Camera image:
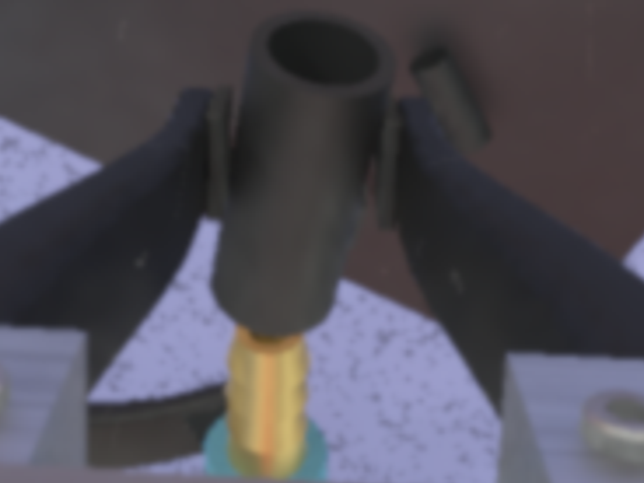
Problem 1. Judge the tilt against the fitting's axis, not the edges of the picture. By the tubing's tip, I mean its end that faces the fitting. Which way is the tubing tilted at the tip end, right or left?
Left
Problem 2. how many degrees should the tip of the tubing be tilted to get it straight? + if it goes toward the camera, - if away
+2°
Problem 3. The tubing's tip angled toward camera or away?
away
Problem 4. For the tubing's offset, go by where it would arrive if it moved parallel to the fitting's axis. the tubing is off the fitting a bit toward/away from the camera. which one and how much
toward, 7.0 mm
